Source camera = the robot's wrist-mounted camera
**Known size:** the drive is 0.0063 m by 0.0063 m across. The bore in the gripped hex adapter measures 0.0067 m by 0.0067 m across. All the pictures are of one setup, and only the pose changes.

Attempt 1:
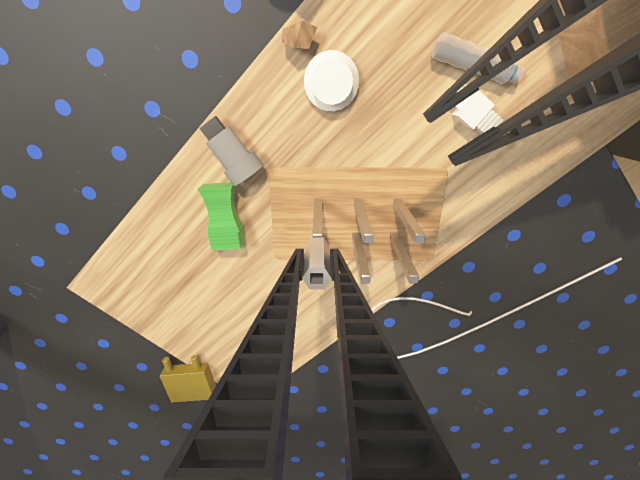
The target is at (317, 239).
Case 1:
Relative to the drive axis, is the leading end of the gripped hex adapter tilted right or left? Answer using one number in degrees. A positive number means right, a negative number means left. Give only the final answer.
0
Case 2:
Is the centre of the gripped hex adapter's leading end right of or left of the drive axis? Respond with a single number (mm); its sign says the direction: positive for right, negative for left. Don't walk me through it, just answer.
0.0
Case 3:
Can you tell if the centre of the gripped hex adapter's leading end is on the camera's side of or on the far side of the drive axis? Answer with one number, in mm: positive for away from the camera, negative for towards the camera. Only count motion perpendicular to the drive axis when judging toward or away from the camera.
0.0
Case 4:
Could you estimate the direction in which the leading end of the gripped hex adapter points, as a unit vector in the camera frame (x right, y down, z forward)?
[0.00, -0.44, 0.90]

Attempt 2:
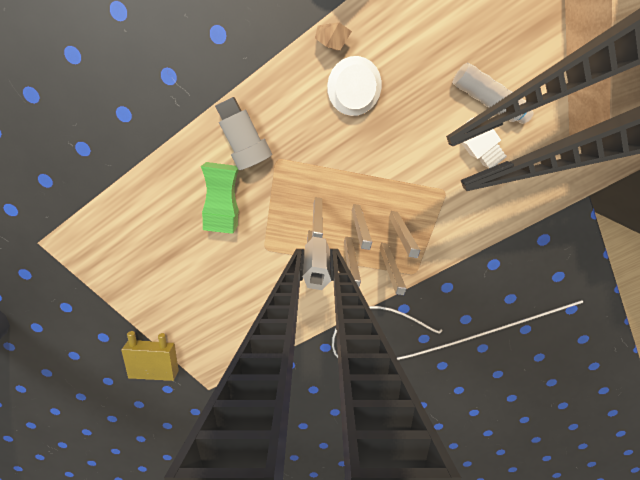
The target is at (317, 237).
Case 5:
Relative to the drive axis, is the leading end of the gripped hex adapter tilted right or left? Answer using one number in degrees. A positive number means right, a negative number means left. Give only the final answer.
0
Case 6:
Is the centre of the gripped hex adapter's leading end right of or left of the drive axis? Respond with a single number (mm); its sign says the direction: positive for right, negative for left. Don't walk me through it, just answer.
0.1
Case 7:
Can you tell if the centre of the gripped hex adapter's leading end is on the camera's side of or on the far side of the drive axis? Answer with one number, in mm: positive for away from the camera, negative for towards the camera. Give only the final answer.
0.0
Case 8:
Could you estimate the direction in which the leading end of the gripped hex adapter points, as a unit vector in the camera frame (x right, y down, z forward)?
[0.00, -0.44, 0.90]

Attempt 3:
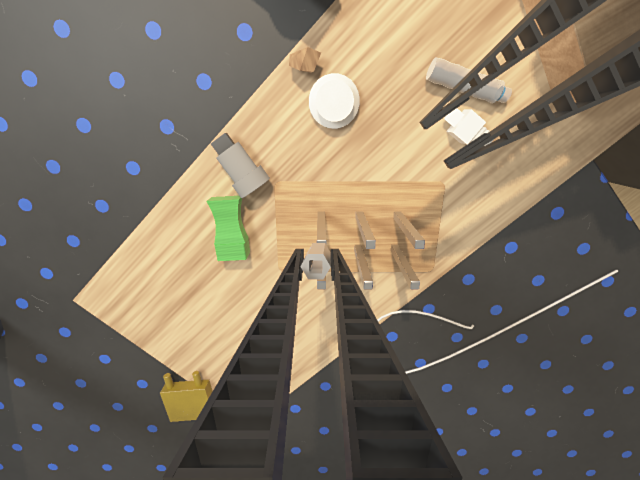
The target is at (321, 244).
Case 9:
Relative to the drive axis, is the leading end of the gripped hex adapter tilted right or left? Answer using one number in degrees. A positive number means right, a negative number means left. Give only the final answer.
2
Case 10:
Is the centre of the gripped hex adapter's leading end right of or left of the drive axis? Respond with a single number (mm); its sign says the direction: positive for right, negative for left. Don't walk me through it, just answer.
-1.7
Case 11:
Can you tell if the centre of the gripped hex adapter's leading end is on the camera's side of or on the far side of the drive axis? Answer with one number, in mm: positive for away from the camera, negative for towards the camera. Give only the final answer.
-1.7
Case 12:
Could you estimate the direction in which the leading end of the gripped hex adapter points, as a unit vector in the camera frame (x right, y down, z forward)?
[0.04, -0.15, 0.99]

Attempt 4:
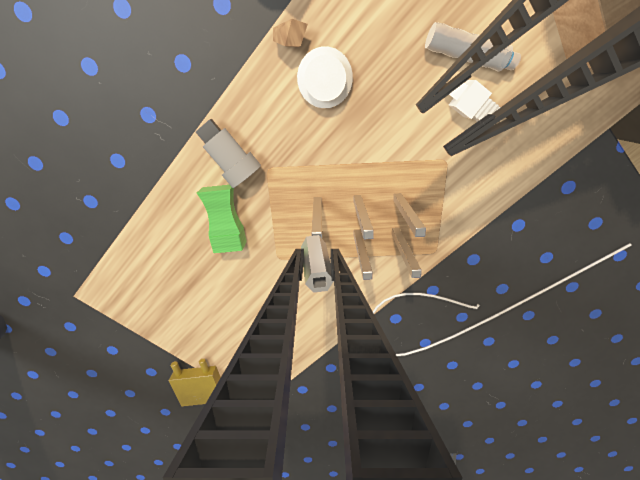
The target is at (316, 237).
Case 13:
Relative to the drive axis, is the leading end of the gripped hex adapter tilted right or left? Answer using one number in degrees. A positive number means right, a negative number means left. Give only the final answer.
-6
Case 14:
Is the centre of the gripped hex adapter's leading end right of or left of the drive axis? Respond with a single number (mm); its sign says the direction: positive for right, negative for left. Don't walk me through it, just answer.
-1.9
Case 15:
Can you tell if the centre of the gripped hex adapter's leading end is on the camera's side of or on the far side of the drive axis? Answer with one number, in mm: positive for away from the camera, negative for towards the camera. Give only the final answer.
0.2
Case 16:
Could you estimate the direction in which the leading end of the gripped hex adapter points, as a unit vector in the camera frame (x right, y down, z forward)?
[-0.11, -0.54, 0.83]

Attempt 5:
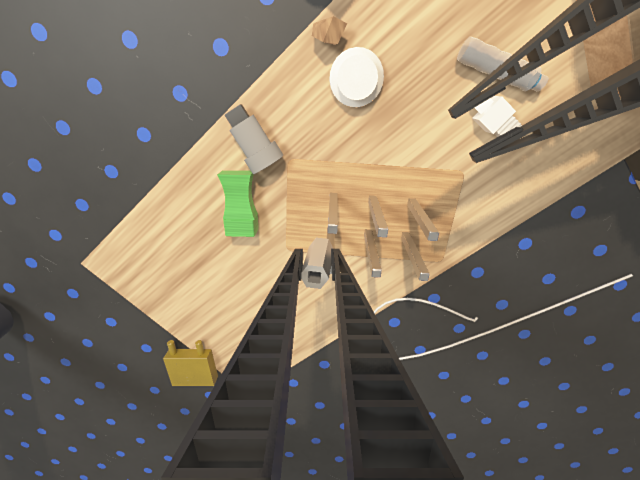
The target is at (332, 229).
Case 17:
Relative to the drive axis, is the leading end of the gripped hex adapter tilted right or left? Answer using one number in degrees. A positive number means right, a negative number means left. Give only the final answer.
4
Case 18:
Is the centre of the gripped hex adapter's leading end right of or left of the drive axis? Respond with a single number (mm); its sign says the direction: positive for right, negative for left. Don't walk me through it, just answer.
-6.1
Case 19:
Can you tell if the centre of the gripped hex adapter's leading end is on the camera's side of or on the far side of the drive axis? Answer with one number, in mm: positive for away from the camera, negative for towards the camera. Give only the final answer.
4.9
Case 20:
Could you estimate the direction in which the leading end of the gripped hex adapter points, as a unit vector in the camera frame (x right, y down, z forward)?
[0.11, -0.41, 0.91]

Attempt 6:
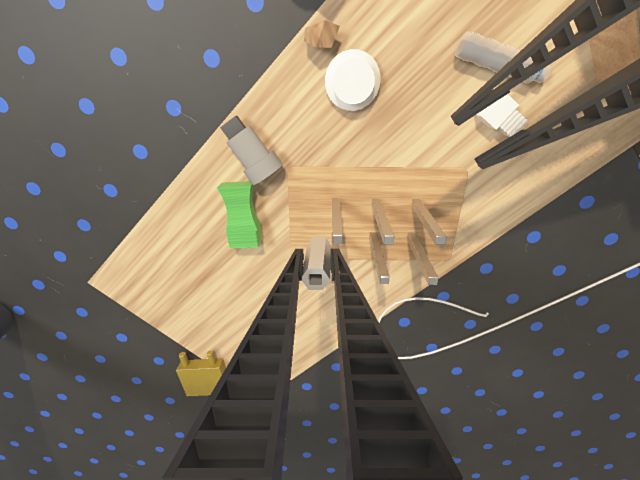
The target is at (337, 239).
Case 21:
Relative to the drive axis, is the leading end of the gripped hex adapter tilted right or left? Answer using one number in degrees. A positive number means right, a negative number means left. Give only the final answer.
2
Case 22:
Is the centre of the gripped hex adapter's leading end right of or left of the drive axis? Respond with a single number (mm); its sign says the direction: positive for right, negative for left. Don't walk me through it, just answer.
-11.0
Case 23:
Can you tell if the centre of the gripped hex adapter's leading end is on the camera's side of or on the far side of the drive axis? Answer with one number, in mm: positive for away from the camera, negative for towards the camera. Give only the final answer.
-1.0
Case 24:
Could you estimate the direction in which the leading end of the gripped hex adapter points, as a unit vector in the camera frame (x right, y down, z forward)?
[0.06, -0.46, 0.88]
